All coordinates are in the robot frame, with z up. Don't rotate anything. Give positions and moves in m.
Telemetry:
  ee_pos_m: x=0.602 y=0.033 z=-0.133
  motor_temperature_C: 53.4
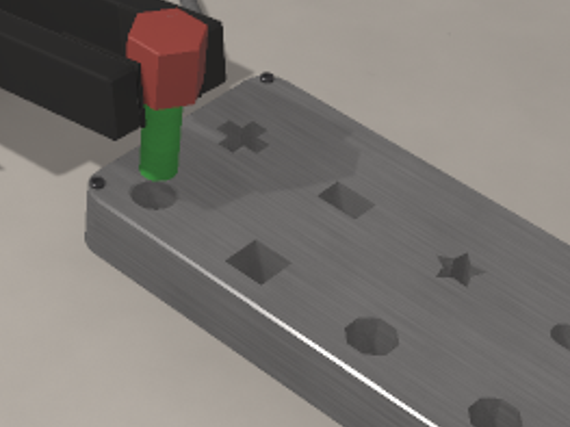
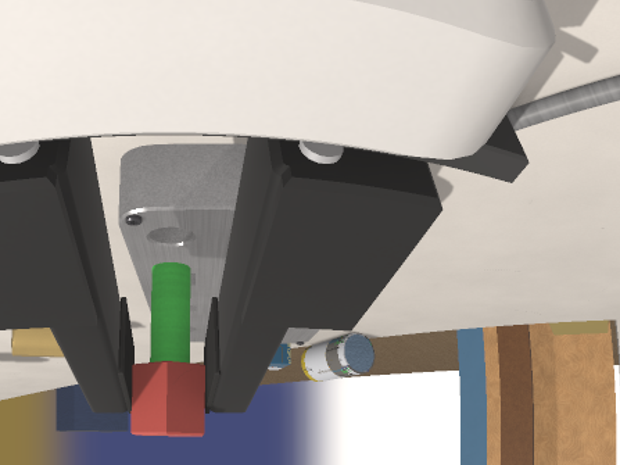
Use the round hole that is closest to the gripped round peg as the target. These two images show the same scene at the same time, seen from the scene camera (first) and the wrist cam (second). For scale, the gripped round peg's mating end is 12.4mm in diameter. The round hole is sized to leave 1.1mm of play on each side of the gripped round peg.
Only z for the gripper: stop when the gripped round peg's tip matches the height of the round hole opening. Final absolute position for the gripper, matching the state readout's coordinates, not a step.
x=0.602 y=0.033 z=-0.144
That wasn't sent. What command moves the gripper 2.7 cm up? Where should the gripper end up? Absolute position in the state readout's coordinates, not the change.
x=0.602 y=0.033 z=-0.106
